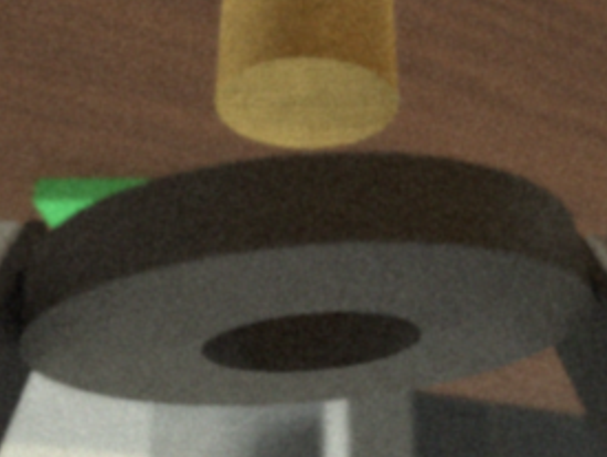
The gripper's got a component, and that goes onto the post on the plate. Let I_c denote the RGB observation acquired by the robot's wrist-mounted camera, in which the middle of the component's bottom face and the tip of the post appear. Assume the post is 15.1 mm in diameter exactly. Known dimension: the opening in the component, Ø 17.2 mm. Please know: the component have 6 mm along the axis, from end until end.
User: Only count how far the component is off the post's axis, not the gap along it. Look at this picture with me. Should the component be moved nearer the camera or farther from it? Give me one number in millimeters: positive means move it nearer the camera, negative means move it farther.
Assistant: +5.9 mm

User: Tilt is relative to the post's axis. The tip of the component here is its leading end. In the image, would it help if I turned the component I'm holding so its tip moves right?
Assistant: Yes
